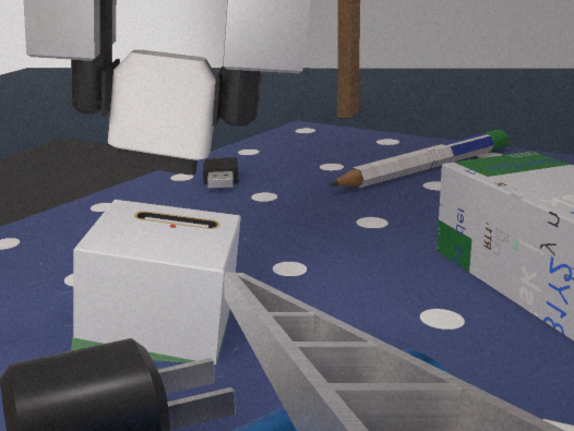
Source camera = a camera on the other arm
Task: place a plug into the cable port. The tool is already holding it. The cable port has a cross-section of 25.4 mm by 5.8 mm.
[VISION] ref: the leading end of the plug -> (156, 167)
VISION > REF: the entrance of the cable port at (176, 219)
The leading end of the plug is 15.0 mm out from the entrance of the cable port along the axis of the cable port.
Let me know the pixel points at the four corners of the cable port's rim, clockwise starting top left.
(139, 211), (218, 221), (215, 228), (135, 218)
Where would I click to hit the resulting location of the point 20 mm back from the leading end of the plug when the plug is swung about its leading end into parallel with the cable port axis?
(159, 105)
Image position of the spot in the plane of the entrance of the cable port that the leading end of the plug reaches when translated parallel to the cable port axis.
(154, 211)
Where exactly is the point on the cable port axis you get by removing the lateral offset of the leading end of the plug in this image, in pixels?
(179, 174)
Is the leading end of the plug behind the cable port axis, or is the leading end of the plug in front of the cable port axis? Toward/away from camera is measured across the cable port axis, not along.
behind
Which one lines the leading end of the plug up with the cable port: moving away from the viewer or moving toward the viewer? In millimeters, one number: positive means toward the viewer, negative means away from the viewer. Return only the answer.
+6.2
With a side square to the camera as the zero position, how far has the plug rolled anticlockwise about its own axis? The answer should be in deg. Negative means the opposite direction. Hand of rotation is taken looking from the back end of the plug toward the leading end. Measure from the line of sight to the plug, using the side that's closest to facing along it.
-9
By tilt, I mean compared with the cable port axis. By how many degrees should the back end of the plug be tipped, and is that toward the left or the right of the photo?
3°, toward the left.
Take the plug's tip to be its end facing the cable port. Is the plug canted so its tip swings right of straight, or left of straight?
Left
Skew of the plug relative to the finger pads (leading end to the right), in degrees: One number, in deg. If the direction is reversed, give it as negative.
-3
